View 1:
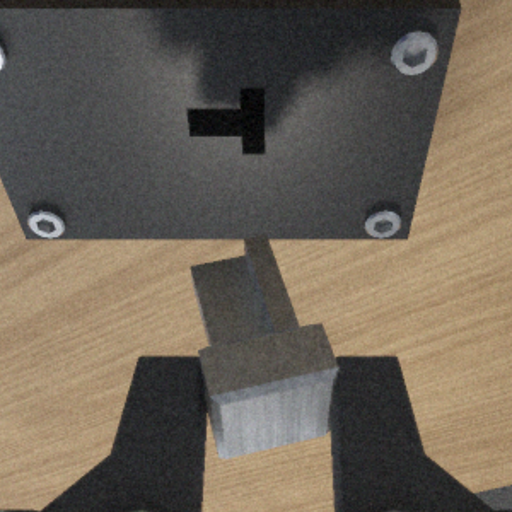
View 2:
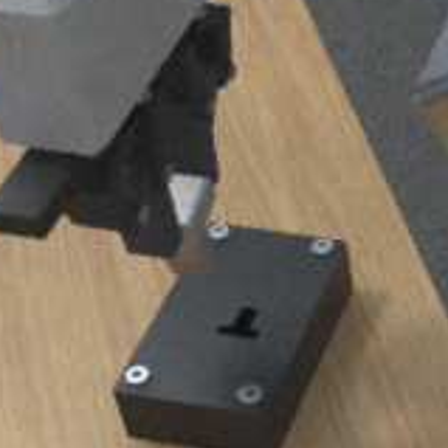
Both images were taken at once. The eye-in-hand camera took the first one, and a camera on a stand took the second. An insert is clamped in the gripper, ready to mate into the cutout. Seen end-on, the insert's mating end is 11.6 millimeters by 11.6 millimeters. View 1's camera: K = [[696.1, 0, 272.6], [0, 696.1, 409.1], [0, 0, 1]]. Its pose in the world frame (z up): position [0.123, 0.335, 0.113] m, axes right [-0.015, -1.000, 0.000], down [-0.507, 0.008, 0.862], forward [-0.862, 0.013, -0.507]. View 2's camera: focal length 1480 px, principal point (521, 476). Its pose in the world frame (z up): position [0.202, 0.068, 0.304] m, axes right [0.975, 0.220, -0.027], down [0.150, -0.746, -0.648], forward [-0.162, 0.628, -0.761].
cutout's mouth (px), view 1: (226, 122)
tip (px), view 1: (228, 267)
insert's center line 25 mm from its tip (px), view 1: (271, 405)
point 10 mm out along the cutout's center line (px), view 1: (224, 166)
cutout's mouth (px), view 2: (243, 322)
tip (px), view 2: (199, 259)
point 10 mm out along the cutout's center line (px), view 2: (237, 295)
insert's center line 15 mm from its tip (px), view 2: (182, 226)
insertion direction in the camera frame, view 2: [0.03, 0.65, 0.76]
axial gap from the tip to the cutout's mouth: 22 mm
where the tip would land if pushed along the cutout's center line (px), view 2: (214, 319)
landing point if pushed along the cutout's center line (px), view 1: (233, 166)

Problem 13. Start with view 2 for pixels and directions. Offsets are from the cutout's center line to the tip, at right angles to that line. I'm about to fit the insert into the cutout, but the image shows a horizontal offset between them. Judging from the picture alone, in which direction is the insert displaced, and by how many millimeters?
Left, 8 mm.

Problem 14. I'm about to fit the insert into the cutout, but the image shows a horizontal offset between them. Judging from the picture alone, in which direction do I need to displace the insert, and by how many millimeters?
Right, 8 mm.

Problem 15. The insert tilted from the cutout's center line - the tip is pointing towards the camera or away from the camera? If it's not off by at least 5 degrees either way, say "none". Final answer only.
away

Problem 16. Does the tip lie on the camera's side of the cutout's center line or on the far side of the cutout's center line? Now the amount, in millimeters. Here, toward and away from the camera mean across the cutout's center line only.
far side, 4 mm

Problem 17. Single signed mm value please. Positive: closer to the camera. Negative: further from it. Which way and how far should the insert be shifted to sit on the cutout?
4

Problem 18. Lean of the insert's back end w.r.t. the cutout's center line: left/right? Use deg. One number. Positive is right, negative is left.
-7

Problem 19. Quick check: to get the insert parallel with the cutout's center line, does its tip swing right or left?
left

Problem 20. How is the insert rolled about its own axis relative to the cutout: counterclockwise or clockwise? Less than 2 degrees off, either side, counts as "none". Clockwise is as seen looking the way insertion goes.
none
